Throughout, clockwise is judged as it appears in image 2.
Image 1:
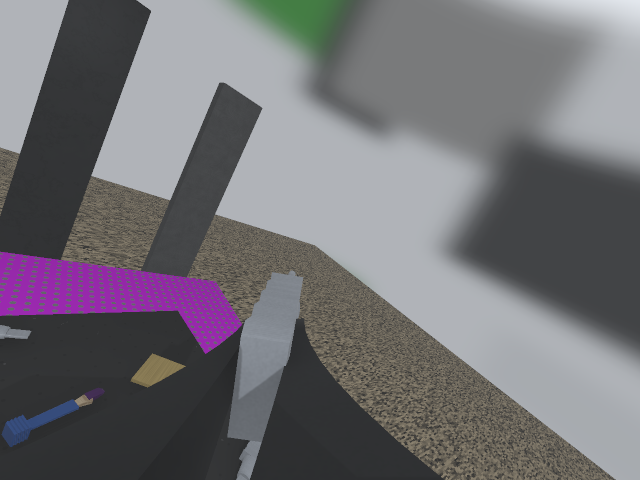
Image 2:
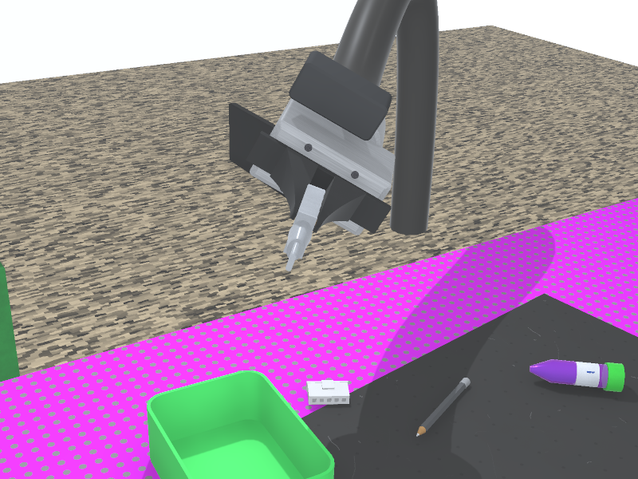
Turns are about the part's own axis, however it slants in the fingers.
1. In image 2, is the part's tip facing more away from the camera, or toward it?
toward
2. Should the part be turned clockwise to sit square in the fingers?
yes
